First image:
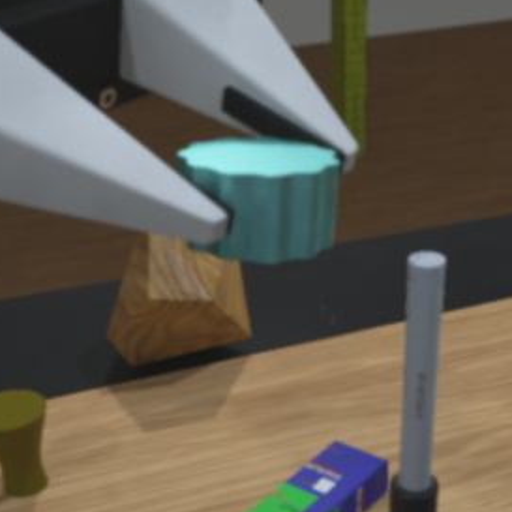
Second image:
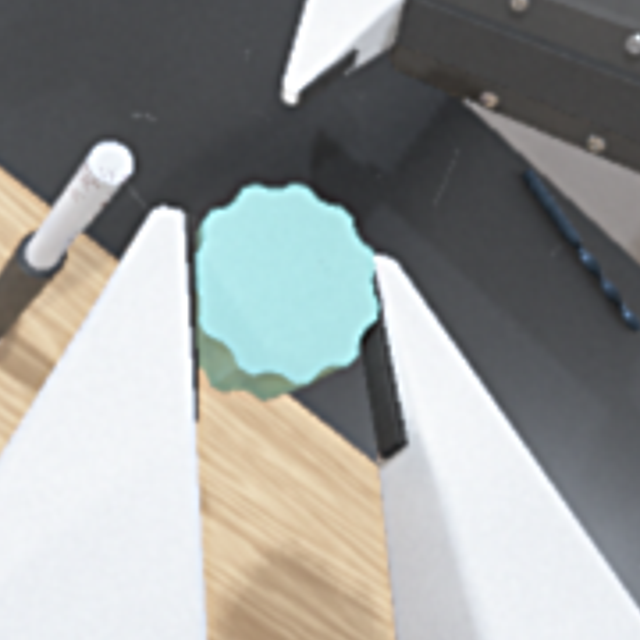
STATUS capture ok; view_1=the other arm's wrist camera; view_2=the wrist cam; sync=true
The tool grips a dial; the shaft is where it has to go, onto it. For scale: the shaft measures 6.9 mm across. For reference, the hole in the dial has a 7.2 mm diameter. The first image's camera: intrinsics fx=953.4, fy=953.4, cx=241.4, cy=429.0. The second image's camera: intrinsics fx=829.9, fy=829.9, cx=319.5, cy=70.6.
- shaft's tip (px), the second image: (111, 162)
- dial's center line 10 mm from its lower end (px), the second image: (277, 287)
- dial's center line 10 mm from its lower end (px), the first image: (258, 183)
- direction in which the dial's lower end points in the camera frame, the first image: [-0.03, 0.87, 0.49]
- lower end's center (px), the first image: (255, 237)
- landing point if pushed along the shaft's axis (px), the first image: (257, 276)
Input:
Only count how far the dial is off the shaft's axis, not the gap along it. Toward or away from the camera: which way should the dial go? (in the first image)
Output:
Away from the camera
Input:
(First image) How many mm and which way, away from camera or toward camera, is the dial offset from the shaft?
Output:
6.3 mm toward the camera.
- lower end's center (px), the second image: (256, 304)
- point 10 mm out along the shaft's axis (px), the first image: (429, 208)
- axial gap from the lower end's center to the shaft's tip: 7.7 mm
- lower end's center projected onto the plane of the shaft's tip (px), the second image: (237, 315)
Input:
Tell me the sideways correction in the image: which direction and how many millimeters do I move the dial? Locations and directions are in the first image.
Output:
Right, 31.7 mm
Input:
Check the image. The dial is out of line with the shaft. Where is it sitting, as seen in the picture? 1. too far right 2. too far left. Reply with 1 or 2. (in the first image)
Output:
2
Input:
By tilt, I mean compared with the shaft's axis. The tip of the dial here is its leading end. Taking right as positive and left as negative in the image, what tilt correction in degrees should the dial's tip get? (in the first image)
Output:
4.5°
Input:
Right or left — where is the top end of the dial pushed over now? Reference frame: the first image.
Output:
It is pushed over to the right.
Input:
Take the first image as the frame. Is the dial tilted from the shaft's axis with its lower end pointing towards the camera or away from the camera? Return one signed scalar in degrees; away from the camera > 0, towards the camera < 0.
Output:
-5.3
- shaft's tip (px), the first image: (426, 259)
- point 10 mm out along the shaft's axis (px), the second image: (129, 139)
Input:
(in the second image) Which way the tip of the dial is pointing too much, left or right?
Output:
It points too much to the right.
